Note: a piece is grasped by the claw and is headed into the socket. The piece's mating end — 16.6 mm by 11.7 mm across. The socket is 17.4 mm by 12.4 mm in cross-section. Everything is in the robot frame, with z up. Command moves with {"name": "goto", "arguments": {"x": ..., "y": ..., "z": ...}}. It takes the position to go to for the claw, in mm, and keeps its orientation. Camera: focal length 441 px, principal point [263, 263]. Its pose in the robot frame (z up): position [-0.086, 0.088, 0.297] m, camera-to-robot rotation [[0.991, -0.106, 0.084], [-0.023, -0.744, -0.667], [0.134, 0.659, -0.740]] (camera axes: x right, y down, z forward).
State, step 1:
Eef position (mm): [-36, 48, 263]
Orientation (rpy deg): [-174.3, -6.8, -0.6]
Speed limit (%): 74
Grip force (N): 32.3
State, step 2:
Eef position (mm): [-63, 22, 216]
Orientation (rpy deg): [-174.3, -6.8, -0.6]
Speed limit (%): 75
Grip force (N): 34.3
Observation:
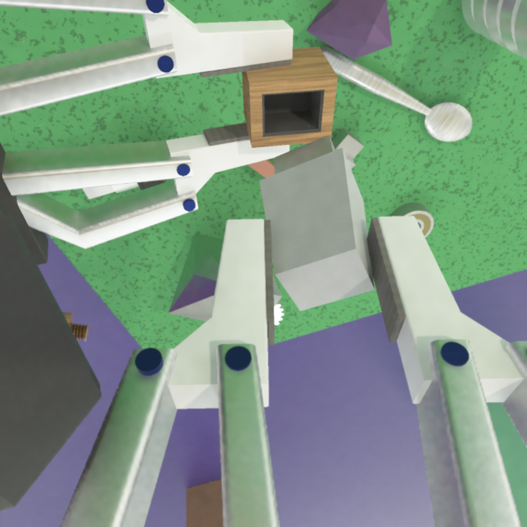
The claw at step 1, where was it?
[-36, 48, 263]
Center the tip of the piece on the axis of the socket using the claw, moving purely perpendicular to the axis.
{"name": "goto", "arguments": {"x": -64, "y": 27, "z": 216}}
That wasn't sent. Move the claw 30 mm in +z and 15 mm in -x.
{"name": "goto", "arguments": {"x": -78, "y": 22, "z": 246}}
